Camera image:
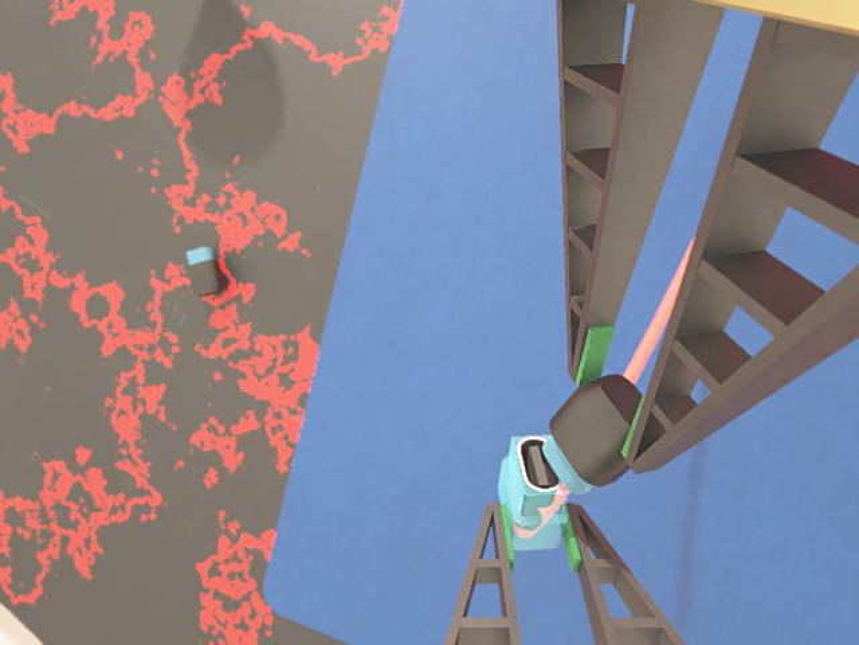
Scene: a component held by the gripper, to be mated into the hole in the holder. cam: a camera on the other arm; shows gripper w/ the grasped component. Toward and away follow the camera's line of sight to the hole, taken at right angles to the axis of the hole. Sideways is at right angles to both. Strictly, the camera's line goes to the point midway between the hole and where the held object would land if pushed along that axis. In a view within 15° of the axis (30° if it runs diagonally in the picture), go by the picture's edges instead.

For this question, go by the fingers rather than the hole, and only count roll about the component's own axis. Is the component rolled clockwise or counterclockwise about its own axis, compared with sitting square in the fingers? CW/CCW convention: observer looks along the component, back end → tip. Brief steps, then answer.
Across its tip, its midline runs from [548, 441] to [582, 494]
Square in the fingers, that would run from [554, 440] to [576, 495]
So it's rolled about 15° counterclockwise
Answer: Counterclockwise
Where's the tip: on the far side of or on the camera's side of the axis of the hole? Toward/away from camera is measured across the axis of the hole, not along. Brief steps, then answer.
Tip at [564, 466], hole at [539, 463]
Gap along the axis ≈ 4.1 mm
Pushed straight in, it lands at [562, 477]
Its miss has a component of 6.6 px towards the camera
Scale that way ≈ 3.32 px/mm
Offset = 6.6 / 3.32 = 2.0 mm
Answer: Camera's side
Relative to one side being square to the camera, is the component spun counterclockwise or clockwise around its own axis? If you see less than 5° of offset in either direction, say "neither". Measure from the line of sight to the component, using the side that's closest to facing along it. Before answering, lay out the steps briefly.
Across its tip, its midline runs from [548, 441] to [582, 494]
Square to the camera, that would run from [542, 444] to [588, 490]
So it's rolled about 18° clockwise
Answer: Clockwise
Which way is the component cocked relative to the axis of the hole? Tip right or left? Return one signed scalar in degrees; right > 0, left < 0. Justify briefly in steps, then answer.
Tip at [564, 466]
20 mm back along its center line: [612, 419]
If it were straight, that would be at [580, 408]
The difference has a component of 33.6 px right
At about 5.03 px/mm, that's 33.6 / 5.03 = 6.7 mm
Its back end leans asin(6.7 / 20) = 20° that way, so its tip points left
Answer: -20
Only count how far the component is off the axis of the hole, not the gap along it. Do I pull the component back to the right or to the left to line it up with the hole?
left
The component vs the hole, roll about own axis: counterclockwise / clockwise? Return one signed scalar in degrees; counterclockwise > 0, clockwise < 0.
24
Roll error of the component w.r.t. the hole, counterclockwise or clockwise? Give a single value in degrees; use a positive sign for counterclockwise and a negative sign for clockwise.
24
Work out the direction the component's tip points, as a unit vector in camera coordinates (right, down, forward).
[-0.33, 0.68, 0.65]
